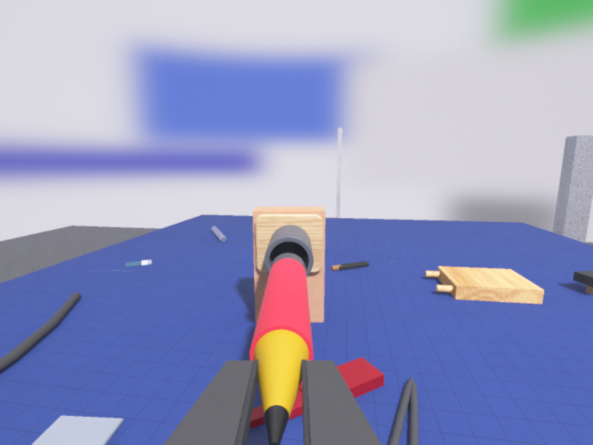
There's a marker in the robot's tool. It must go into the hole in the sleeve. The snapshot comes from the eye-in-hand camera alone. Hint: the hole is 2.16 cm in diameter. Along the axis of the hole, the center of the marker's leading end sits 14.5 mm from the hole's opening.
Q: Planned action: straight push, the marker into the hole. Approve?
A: Yes. It's lined up and straight, so guide it straight in.
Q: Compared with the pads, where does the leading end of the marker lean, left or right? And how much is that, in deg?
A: 0°
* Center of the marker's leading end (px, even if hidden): (288, 269)
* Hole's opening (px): (288, 260)
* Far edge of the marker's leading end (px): (287, 283)
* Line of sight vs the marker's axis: 18°
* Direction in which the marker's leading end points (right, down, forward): [0.00, -0.17, 0.98]
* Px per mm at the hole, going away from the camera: 1.8
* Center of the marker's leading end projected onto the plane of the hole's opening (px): (288, 260)
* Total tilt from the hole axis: 0°
